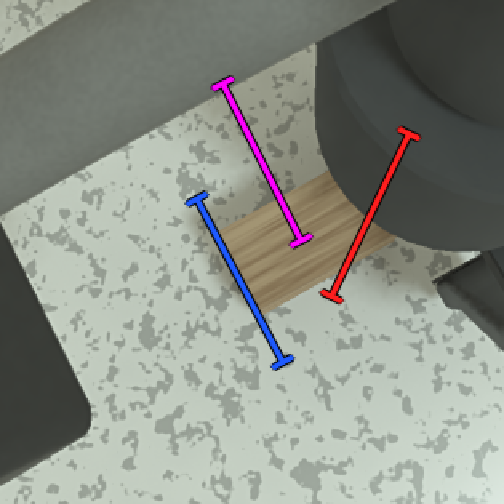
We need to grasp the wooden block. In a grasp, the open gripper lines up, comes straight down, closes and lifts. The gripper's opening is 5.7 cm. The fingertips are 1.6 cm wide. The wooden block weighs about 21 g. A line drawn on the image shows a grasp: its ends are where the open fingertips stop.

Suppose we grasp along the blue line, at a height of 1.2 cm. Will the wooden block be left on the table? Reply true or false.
false
